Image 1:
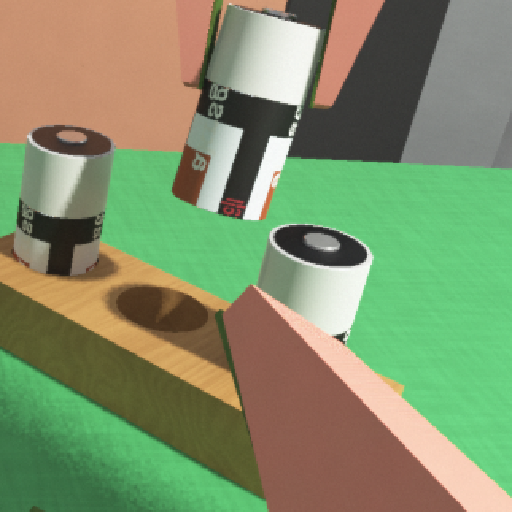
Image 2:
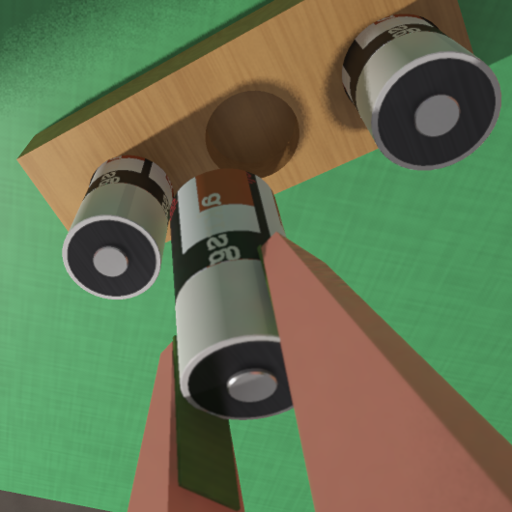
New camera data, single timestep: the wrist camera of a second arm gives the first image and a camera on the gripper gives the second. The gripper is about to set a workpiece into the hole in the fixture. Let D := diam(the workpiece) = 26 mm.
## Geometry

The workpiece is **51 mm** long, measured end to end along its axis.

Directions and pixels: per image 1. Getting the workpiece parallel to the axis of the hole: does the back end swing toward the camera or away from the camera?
toward
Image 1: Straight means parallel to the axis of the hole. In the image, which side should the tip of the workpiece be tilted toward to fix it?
Right
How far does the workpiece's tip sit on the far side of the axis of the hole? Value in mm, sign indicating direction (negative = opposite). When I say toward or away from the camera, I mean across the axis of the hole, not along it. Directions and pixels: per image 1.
-3.8
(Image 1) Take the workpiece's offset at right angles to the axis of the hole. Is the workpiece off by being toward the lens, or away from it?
Toward the lens, 3.8 mm.
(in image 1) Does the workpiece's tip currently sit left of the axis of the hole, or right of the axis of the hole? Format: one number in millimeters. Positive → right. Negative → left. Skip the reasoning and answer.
8.9
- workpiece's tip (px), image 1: (217, 204)
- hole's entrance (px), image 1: (162, 308)
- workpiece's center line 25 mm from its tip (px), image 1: (247, 113)
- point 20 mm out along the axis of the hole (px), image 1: (175, 246)
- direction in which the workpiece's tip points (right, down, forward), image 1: [-0.24, 0.90, 0.36]
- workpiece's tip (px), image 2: (222, 212)
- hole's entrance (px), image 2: (251, 136)
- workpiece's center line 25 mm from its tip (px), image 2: (234, 285)
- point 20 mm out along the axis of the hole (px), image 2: (254, 164)
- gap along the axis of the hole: 36.1 mm
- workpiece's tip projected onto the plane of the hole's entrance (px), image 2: (223, 154)
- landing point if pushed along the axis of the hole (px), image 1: (191, 320)
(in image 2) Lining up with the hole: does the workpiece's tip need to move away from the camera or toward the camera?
toward
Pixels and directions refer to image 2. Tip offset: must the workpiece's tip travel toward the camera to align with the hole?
yes
